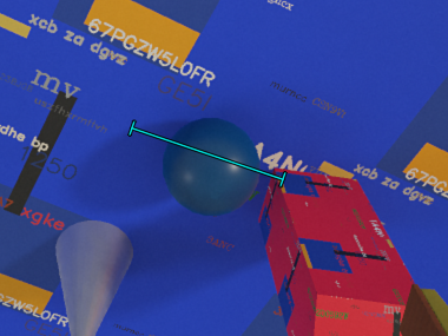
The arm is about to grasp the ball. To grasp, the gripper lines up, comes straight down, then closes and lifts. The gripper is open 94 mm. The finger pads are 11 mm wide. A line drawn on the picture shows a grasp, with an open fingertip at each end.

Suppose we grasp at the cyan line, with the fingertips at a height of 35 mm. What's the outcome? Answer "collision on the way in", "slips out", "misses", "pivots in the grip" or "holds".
holds
